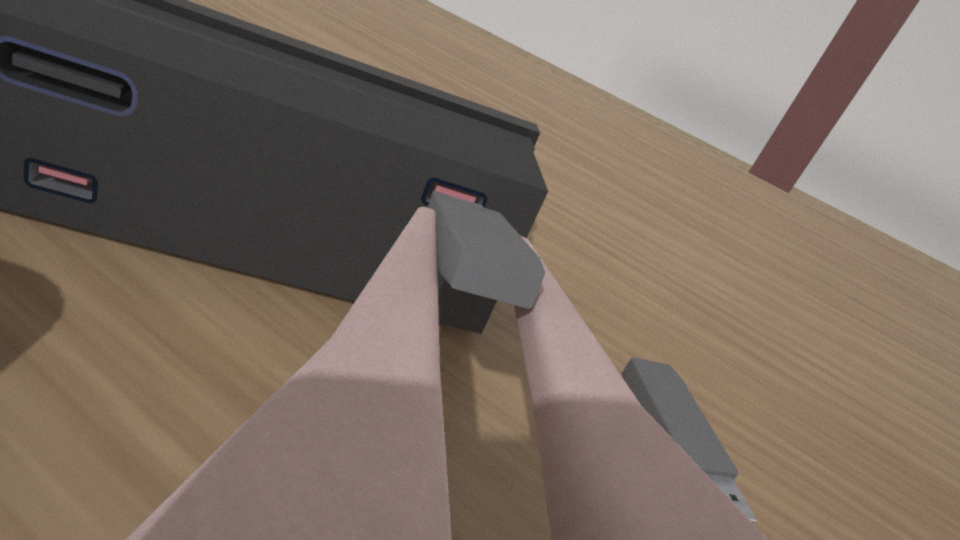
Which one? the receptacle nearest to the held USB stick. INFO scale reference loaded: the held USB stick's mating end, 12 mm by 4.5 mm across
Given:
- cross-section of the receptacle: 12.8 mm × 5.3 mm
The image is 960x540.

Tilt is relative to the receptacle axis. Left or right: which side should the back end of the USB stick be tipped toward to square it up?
Left
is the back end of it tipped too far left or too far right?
right
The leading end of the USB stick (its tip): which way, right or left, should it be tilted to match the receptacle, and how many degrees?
Right, 6°
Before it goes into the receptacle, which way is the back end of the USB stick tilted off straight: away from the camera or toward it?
The back end is tilted 13° toward the camera.
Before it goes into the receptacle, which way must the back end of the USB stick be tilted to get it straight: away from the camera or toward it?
The back end must be tilted 13° away from the camera.
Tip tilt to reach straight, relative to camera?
13° toward the camera.
